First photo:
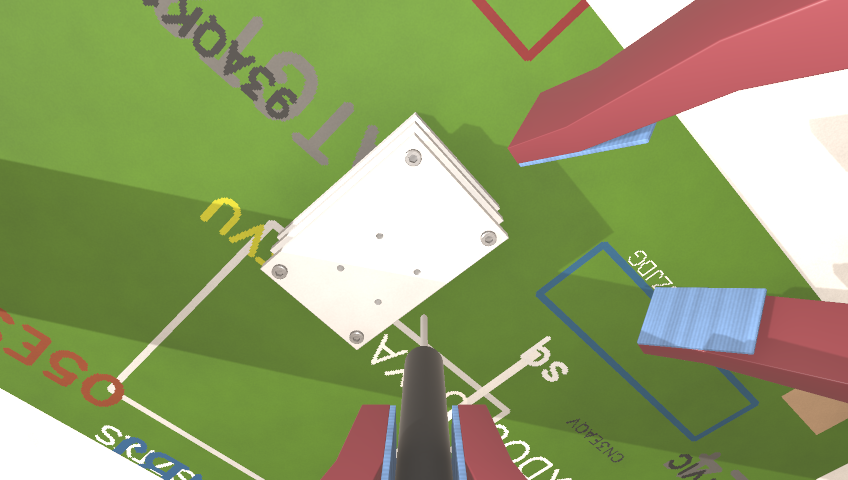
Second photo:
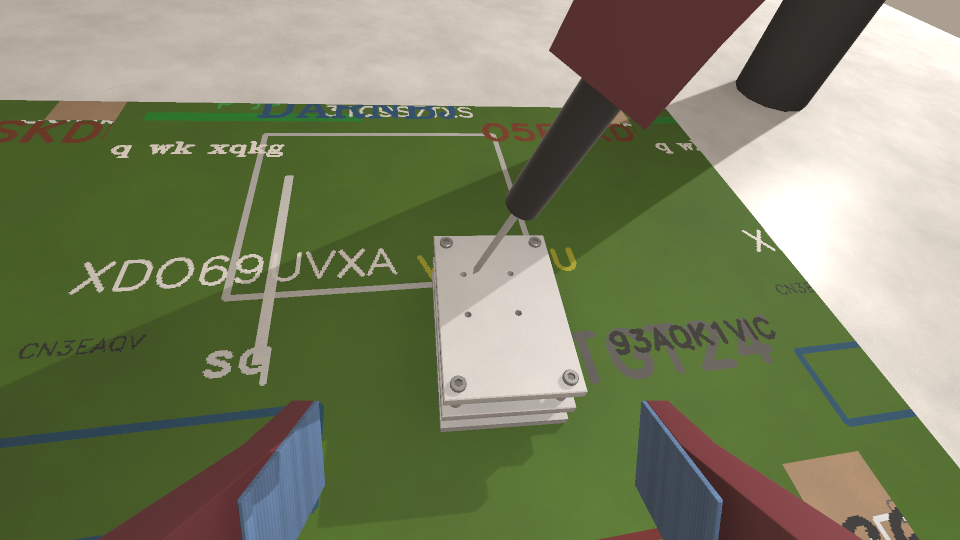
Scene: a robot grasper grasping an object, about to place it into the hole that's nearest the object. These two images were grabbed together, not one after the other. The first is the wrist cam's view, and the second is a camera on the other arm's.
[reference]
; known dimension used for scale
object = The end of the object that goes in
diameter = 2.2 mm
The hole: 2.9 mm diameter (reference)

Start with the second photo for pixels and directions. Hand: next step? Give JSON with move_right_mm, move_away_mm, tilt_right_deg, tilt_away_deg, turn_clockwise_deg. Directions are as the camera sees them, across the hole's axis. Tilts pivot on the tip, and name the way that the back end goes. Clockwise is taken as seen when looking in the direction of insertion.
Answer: {"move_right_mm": 0.4, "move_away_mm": 2.8, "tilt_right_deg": -15, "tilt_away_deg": 8, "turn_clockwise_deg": 0}
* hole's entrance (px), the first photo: (417, 272)
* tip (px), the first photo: (423, 314)
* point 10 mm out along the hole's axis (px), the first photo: (416, 286)
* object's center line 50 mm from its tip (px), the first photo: (423, 379)
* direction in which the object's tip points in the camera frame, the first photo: [0.00, -0.19, 0.98]
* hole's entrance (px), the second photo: (467, 314)
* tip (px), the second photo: (473, 273)
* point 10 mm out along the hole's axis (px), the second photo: (470, 300)
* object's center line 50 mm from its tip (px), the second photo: (537, 183)
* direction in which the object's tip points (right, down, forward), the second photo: [-0.34, 0.47, 0.82]
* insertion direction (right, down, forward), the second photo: [-0.11, 0.64, 0.76]
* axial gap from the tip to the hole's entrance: 29.5 mm
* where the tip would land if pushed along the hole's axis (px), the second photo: (466, 320)
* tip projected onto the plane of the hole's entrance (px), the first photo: (423, 269)
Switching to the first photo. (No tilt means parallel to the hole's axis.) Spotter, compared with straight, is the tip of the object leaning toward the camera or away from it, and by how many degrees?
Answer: Away from the camera, 17°
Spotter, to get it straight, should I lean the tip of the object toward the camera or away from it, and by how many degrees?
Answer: Toward the camera, 17°
